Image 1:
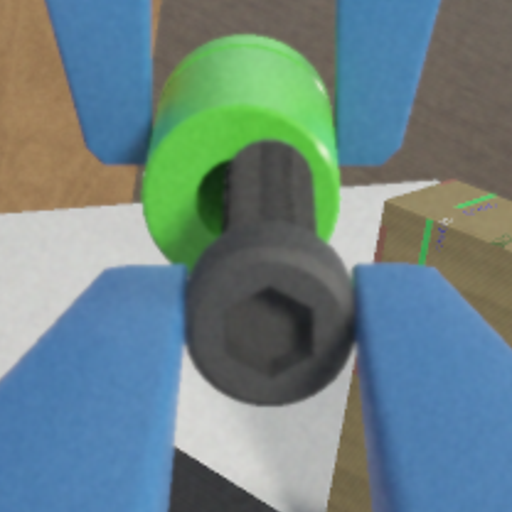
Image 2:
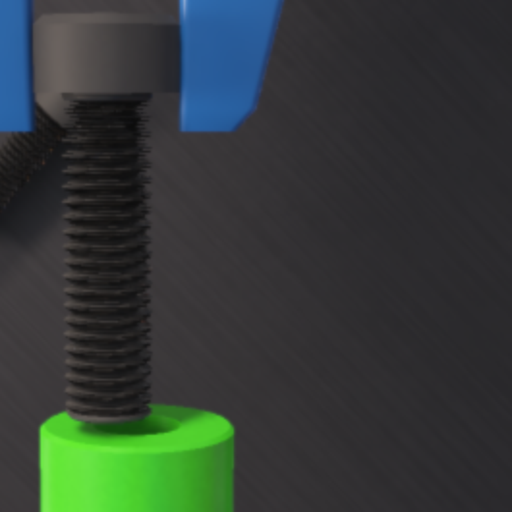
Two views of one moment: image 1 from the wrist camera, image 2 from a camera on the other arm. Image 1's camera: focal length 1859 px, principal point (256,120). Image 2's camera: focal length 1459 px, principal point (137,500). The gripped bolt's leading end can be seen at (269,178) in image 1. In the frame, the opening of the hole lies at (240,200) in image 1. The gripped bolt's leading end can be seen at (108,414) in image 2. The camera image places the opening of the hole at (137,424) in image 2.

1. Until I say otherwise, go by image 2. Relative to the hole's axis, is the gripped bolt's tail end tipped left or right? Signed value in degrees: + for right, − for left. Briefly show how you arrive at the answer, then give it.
Tip at (108,414)
30 mm back along its center line: (106,68)
If it were straight, that would be at (107,68)
The difference has a component of 0.3 px left
At about 11.85 px/mm, that's 0.3 / 11.85 = 0.0 mm
Its tail end leans asin(0.0 / 30) = 0° that way
Answer: 0

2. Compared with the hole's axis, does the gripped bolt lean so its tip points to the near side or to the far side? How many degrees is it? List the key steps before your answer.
If it were straight, the gripped bolt would be seen about 77° from end-on
It's seen about 77° from end-on
Its tail end leans 77 - 77 = 0°
Answer: 0 degrees

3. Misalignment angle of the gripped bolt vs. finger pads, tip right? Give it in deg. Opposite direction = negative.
0

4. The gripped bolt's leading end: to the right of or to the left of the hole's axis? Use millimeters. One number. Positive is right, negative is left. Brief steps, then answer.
Tip at (108,414), hole at (137,424)
Gap along the axis ≈ 1.5 mm
Pushed straight in, it lands at (109,431)
Its miss has a component of 28.1 px left
Scale that way ≈ 10.94 px/mm
Offset = 28.1 / 10.94 = 2.6 mm
Answer: -2.6

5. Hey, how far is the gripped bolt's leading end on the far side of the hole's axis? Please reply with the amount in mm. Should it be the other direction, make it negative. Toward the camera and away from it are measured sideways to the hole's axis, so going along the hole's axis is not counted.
-2.5

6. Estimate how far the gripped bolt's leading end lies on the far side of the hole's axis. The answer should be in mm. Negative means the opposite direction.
-2.5
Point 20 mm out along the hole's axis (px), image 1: (237,283)
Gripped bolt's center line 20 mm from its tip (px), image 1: (269,260)
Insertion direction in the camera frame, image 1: [0.01, -0.29, 0.96]
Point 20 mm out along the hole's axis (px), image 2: (137,204)
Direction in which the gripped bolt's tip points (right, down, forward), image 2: [0.00, 0.96, 0.28]
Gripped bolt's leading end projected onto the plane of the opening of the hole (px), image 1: (269,173)
